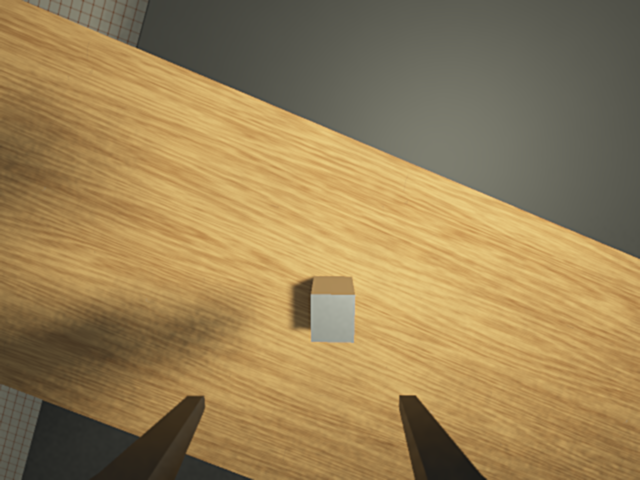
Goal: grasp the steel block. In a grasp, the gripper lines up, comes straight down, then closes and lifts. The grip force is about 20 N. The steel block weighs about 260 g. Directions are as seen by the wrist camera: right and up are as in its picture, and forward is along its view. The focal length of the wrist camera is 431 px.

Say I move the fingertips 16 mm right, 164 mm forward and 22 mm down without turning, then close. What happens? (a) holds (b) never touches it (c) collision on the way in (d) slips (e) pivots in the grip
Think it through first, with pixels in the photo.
Open fingertips: (294, 342) and (377, 342)
Their height above the table: 22 mm
Way in: clear.
Between the pads: nothing. They close 6 mm to the side of it.
Answer: b
